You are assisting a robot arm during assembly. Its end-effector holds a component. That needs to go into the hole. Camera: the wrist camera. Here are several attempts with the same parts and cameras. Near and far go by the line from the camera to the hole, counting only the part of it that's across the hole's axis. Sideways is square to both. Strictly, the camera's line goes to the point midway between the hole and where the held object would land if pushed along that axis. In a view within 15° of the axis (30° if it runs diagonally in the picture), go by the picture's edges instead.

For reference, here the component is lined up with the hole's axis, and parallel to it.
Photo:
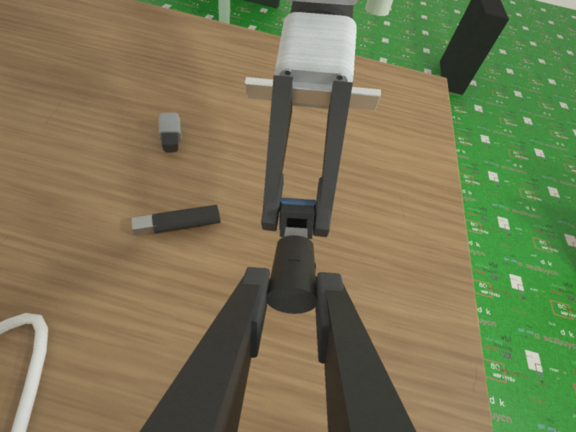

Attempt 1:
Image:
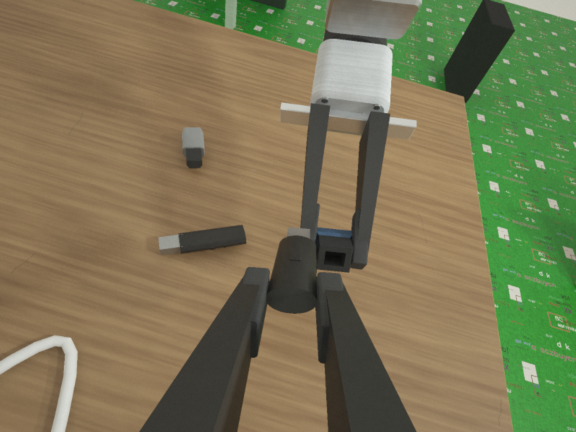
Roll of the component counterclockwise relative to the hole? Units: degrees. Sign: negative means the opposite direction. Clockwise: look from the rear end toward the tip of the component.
+2

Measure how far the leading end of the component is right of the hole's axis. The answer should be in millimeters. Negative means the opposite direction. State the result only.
-18.0

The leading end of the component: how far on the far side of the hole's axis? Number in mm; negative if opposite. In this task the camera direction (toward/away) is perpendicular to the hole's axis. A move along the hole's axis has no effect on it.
-19.9

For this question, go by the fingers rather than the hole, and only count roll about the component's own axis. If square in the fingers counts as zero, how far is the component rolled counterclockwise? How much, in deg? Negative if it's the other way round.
0

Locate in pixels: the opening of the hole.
(334, 258)

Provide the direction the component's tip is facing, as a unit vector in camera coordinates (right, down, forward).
[0.08, -0.30, 0.95]

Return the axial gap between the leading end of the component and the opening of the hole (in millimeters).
10.5

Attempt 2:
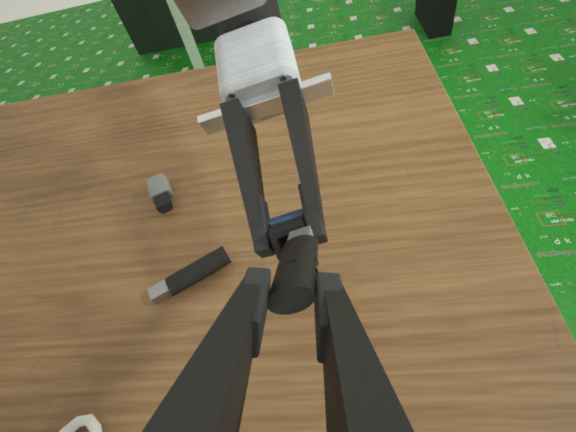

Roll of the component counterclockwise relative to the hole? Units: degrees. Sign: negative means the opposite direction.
+2

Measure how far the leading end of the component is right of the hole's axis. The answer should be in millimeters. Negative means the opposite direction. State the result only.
+6.4

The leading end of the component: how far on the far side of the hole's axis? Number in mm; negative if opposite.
-4.8

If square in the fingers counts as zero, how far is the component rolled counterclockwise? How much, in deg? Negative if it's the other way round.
+24

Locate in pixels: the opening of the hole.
(289, 242)

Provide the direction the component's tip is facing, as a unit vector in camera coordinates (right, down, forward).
[0.11, -0.30, 0.95]

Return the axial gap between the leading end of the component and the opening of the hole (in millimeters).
0.5

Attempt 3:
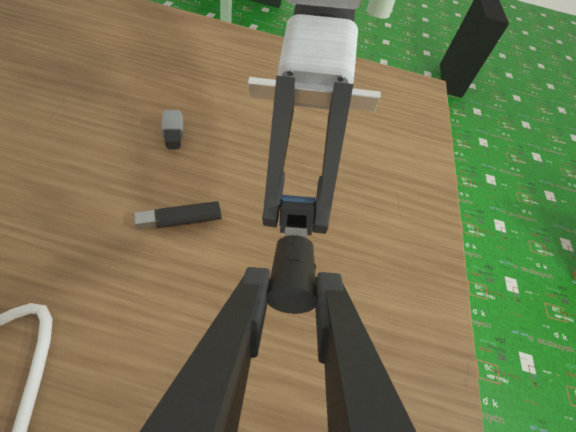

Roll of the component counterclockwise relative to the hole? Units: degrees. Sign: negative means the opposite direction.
0

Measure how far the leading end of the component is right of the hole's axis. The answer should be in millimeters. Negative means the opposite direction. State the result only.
-0.1

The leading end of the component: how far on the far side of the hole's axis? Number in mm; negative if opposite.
0.0

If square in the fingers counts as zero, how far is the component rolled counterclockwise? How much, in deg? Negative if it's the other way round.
-1

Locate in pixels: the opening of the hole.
(296, 221)

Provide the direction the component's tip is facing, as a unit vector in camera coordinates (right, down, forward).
[0.05, -0.30, 0.95]

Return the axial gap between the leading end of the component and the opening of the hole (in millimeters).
21.6

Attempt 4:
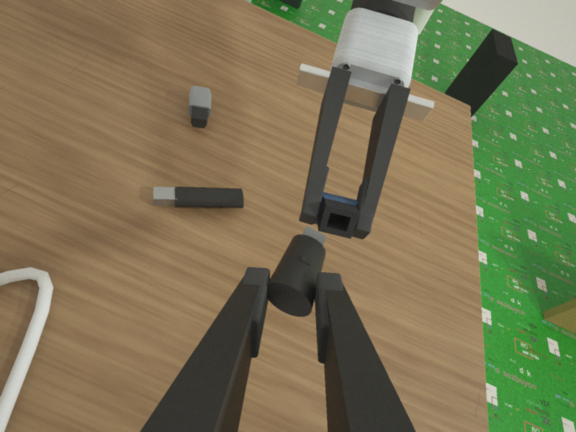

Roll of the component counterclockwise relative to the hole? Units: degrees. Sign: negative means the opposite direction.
-14

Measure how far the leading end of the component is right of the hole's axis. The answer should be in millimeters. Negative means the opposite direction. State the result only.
-14.8

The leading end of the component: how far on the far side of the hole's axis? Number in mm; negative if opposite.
+1.3

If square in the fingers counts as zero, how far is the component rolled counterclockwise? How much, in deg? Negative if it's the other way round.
-24

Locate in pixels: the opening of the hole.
(338, 222)

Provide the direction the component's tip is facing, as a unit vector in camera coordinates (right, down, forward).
[0.21, -0.28, 0.94]

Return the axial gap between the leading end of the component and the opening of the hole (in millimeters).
11.6

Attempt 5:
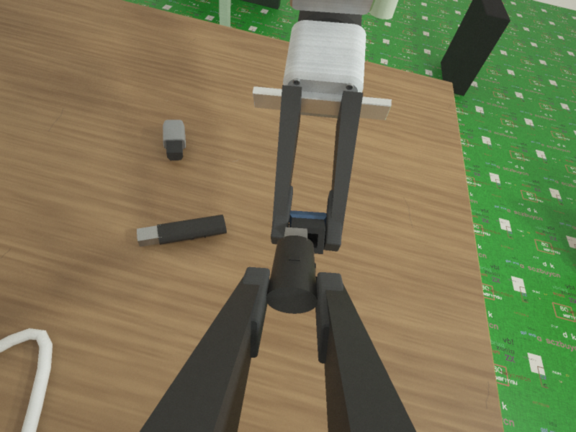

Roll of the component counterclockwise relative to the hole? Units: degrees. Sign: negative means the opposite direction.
0

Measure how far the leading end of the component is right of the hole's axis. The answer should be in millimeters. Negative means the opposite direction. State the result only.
-6.1

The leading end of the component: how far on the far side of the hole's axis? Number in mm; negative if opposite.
-6.3

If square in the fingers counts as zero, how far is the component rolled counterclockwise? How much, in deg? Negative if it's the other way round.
0

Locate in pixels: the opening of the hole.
(307, 240)

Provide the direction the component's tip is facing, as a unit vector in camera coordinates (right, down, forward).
[0.05, -0.30, 0.95]

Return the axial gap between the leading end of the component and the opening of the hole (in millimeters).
8.9

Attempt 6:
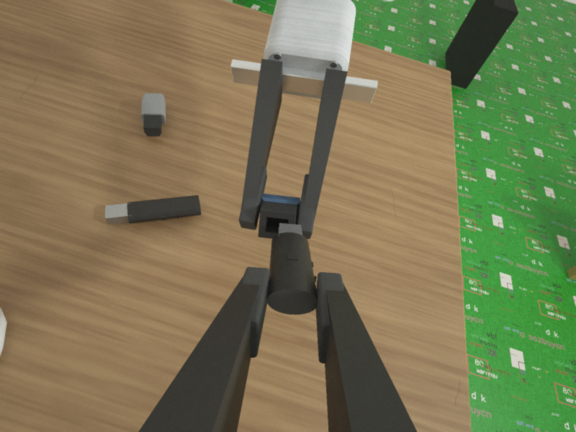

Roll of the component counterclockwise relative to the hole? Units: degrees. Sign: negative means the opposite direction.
+1

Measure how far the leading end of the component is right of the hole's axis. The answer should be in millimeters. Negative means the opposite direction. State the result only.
+7.0

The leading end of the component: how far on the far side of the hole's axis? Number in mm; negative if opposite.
+1.3

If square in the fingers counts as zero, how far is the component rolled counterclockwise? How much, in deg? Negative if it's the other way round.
-2

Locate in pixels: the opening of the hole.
(276, 225)

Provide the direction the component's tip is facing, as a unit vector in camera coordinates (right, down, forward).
[0.00, -0.34, 0.94]

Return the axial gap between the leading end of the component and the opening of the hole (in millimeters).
0.7

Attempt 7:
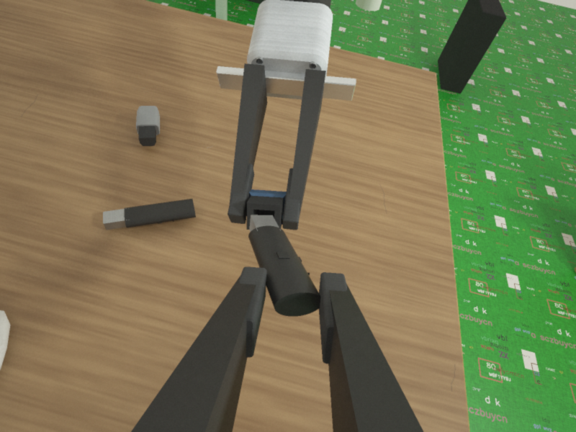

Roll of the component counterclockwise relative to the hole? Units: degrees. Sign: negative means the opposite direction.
-4

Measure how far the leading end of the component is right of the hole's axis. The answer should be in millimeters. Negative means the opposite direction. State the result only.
-0.7

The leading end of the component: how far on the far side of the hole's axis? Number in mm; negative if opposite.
-1.4

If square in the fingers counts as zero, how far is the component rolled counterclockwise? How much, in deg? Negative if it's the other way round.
-5

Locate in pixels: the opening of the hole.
(263, 217)

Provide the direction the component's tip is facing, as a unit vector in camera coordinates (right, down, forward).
[-0.26, -0.43, 0.86]

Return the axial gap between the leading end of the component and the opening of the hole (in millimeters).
12.6
